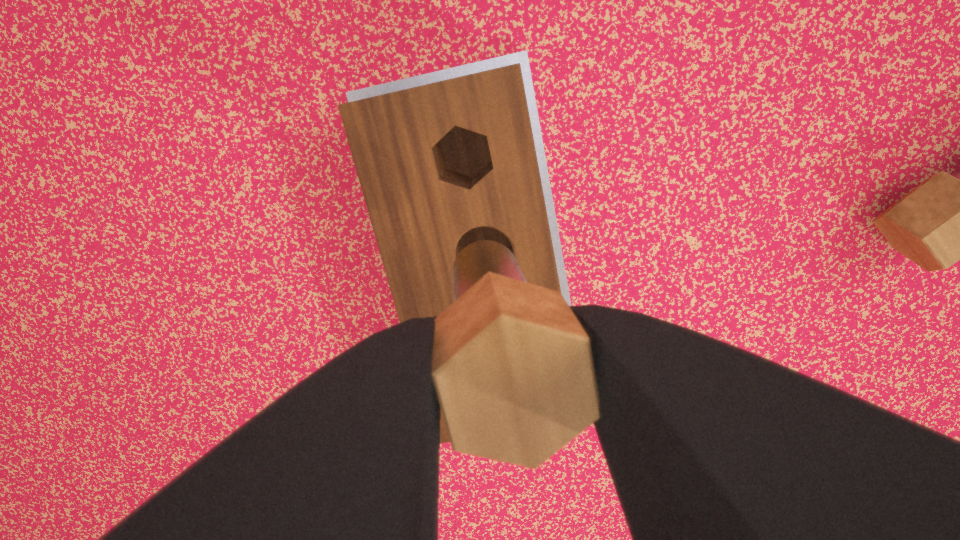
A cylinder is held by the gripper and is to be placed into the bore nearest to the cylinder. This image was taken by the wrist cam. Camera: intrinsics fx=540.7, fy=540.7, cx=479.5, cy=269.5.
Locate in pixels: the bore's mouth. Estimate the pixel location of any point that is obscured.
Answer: (484, 255)

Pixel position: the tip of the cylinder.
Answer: (484, 270)

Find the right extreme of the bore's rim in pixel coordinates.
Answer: (513, 257)

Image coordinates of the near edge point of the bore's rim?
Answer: (486, 227)

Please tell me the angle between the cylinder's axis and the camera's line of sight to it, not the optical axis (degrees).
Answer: 18.7

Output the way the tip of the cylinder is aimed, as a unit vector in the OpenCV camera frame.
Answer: [-0.08, -0.31, 0.95]

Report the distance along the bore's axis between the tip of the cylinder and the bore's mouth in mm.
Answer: 22.8 mm

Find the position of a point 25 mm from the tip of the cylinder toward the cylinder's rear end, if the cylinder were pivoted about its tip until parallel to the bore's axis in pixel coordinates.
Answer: (482, 307)

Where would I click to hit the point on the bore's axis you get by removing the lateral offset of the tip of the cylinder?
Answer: (481, 280)

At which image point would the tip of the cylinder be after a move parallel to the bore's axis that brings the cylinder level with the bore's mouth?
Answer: (486, 246)

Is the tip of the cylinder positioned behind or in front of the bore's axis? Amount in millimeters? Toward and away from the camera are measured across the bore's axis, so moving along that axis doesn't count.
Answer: 3.0 mm in front

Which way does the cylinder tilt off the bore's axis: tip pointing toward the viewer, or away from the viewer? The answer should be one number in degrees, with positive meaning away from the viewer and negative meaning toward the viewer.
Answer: 1.3
